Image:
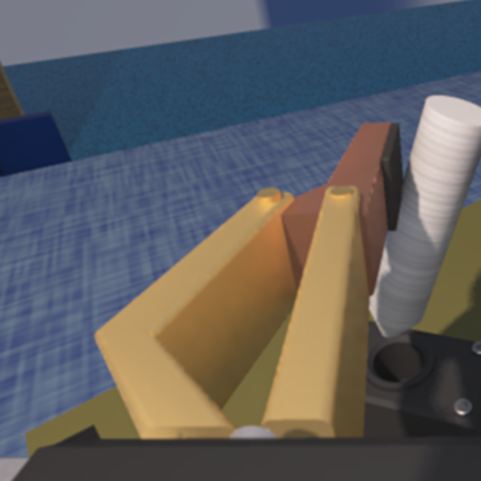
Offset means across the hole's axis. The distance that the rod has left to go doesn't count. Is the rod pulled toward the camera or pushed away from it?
pulled

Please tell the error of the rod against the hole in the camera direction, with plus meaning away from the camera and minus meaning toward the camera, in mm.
-7.8 mm

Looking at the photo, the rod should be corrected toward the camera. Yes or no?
No

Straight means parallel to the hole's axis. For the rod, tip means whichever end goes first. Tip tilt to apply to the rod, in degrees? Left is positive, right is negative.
-18°

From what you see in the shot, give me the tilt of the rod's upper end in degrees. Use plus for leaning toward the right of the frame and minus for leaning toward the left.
18°

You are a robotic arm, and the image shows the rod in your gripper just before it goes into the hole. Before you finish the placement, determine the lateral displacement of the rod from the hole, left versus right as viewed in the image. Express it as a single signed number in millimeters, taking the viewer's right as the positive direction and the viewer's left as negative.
-2.5 mm

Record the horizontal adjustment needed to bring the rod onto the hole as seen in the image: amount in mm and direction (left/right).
2.5 mm right
